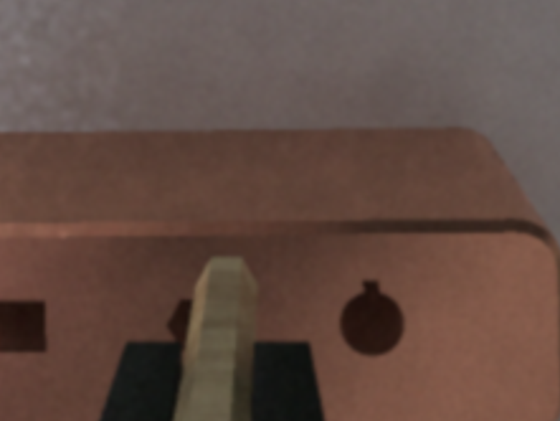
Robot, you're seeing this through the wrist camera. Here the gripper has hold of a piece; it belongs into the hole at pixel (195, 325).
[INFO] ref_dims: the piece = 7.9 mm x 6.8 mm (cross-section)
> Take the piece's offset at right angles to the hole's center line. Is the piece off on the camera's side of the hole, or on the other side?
the camera's side

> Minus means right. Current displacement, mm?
-3.3 mm

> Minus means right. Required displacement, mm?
3.3 mm

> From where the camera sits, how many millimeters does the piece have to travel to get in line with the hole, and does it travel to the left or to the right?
3.3 mm, to the left
